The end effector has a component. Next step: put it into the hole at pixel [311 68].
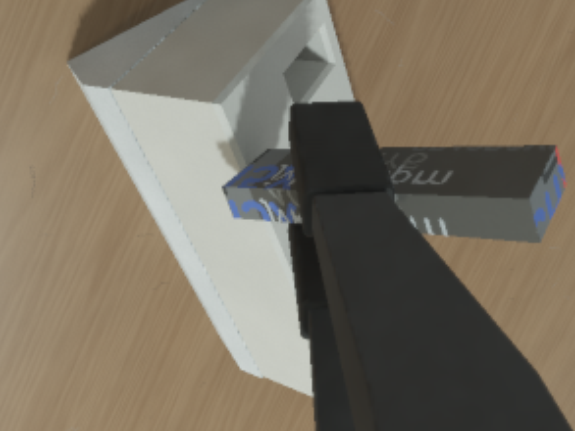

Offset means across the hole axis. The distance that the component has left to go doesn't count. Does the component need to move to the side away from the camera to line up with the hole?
Yes
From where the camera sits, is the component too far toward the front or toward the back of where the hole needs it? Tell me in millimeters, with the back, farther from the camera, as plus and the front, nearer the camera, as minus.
-22.0 mm
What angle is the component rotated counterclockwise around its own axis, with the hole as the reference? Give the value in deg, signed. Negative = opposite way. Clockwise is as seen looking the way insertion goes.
-14
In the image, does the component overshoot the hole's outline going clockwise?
Yes.
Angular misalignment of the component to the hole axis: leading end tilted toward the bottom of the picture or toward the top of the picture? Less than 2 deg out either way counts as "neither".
Down
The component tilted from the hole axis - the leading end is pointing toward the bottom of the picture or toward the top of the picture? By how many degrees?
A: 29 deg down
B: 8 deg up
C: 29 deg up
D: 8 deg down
D
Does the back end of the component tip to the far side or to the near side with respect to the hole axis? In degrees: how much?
8 deg to the near side
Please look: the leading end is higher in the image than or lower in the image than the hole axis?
Lower
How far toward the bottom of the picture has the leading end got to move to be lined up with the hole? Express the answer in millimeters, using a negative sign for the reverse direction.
-30.6
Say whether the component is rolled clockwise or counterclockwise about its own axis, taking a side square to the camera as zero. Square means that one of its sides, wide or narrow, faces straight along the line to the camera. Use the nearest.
Counterclockwise
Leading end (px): [251, 182]
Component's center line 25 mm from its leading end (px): [336, 184]
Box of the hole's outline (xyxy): [286, 29, 333, 109]
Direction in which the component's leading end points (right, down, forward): [-0.77, 0.11, 0.63]
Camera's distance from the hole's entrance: 17.3 cm
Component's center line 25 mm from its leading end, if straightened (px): [344, 202]
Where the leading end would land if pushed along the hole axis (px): [246, 181]
